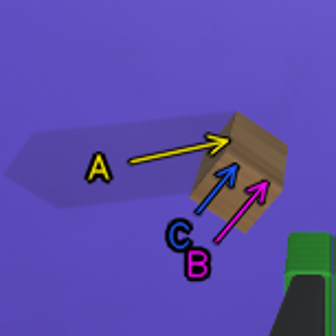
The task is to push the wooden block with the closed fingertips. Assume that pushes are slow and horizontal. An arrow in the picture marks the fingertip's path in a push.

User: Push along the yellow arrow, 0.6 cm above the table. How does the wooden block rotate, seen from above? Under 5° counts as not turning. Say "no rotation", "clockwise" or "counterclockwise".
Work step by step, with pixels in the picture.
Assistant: The push goes from [130, 161] to [226, 141].
In the picture, it goes mostly right.
The center of mass is at [241, 170]. Projected to the push's height, it's at [244, 157].
The push's line passes above the center of mass.
Pushing right, above the center of mass, turns it clockwise.
Answer: clockwise
